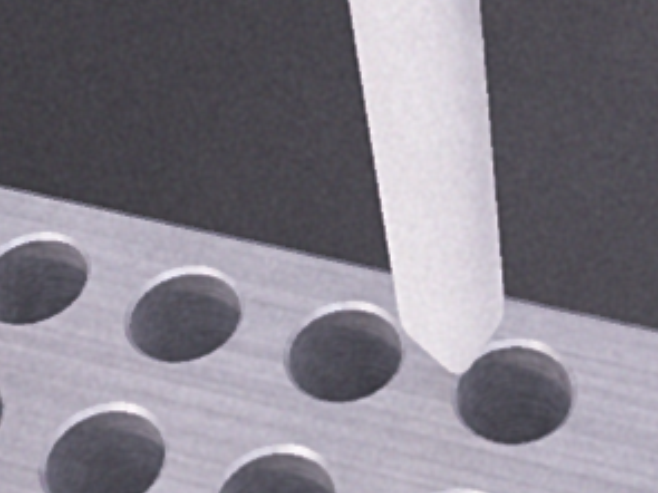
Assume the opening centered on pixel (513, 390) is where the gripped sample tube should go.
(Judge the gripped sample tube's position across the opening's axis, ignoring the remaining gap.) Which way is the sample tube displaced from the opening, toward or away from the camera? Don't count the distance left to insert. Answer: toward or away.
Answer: away

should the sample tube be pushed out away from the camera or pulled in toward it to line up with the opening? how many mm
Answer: pulled in toward the camera, 4 mm

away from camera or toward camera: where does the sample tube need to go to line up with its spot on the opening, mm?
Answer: toward camera, 4 mm

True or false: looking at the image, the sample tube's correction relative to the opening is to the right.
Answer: True

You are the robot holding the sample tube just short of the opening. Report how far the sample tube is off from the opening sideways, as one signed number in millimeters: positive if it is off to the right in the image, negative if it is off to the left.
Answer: -5 mm

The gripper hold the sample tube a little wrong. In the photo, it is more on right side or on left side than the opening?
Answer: Left side
